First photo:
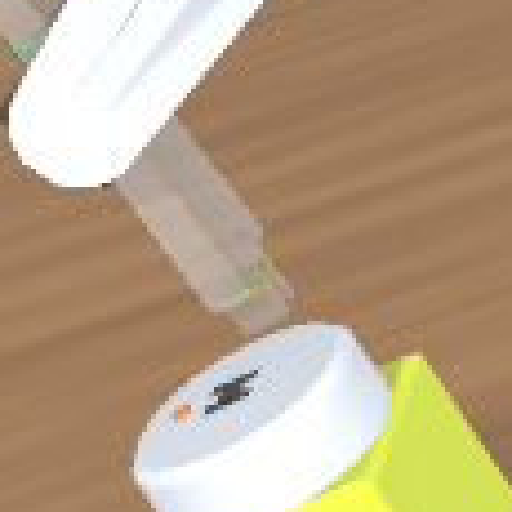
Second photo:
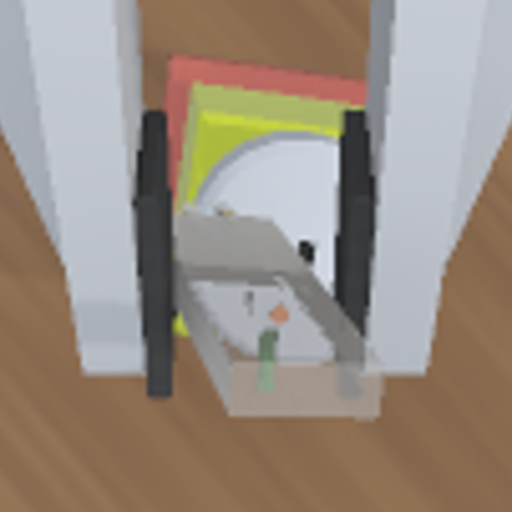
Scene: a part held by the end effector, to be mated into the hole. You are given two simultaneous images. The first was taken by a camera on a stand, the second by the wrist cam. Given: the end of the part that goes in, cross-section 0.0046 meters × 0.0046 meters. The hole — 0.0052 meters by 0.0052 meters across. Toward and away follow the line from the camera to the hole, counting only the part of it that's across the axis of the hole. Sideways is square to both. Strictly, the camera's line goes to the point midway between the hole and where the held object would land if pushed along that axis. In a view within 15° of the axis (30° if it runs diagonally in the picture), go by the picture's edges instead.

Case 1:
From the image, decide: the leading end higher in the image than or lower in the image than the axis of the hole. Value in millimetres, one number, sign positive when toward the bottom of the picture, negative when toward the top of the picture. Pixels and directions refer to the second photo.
-4.6

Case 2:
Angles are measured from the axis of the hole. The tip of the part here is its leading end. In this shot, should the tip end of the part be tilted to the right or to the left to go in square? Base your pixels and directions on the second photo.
It should be tilted to the right.
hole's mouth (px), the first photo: (231,392)
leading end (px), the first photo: (269,313)
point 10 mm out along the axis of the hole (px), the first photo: (172,308)
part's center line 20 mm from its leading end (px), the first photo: (149,156)
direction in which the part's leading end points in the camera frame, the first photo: [0.48, 0.71, 0.51]
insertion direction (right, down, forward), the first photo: [0.47, 0.77, 0.42]
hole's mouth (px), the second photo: (287,264)
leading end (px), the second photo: (203,225)
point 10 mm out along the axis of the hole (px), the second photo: (297,288)
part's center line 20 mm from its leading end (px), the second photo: (236,276)
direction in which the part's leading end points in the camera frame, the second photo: [-0.17, -0.47, 0.87]
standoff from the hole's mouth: 1.9 mm
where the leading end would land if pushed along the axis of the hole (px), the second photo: (202,221)
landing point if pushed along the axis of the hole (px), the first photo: (280,329)

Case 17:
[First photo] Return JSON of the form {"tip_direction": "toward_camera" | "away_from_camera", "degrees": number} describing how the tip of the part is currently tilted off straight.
{"tip_direction": "away_from_camera", "degrees": 5}
